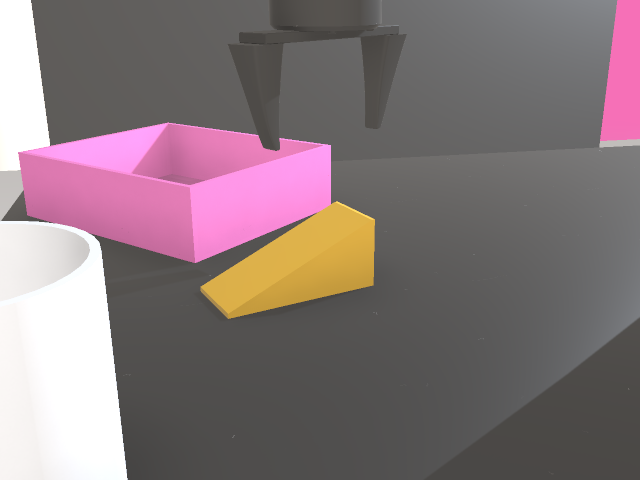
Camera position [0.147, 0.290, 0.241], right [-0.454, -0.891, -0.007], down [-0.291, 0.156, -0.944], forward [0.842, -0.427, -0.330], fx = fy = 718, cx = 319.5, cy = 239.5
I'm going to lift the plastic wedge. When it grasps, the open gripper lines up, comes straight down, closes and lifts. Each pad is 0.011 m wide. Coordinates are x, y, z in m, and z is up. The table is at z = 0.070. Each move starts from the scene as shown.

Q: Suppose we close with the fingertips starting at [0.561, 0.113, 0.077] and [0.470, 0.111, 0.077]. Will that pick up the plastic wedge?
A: Yes.

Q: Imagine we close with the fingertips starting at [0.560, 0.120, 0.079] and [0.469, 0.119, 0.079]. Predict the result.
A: It's held firmly, and lifts cleanly.

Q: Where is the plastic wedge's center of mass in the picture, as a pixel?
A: [307, 262]

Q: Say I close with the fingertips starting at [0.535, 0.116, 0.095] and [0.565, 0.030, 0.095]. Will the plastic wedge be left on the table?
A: Yes

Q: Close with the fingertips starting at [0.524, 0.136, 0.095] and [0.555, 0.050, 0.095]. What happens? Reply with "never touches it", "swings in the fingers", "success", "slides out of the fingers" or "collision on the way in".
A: slides out of the fingers
